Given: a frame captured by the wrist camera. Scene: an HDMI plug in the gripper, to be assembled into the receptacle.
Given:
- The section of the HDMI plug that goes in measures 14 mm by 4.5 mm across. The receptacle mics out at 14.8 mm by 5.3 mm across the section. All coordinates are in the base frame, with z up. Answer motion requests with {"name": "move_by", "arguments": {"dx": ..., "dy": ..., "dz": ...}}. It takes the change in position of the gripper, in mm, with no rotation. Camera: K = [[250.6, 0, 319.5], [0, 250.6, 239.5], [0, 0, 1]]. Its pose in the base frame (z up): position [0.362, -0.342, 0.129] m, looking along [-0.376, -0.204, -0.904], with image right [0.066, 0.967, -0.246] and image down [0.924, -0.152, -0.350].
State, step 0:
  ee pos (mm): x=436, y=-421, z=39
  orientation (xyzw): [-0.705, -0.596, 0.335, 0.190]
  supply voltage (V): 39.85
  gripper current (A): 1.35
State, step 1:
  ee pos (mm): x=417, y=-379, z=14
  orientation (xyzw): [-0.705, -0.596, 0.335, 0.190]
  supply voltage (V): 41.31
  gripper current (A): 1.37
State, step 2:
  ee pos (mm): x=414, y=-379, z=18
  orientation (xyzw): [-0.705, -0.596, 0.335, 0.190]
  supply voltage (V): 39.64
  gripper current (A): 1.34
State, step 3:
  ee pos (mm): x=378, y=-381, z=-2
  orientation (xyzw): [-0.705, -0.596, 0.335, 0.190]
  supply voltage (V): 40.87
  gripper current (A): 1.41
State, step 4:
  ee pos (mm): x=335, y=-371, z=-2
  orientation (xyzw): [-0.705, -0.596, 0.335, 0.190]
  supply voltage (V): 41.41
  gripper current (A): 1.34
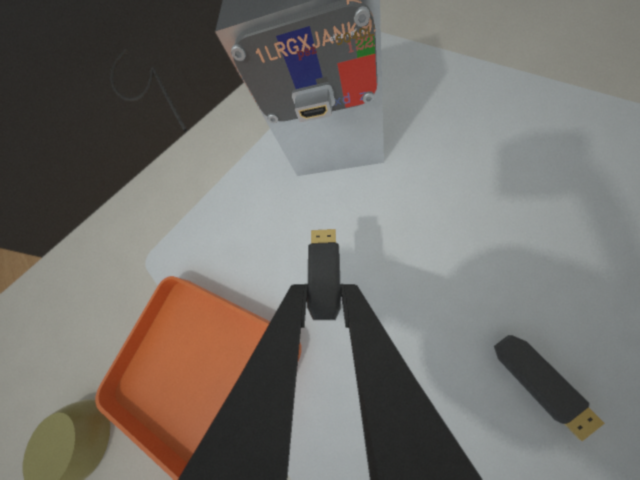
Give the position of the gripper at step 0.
x=436, y=-421, z=39
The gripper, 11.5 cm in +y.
{"name": "move_by", "arguments": {"dx": 0, "dy": 115, "dz": 0}}
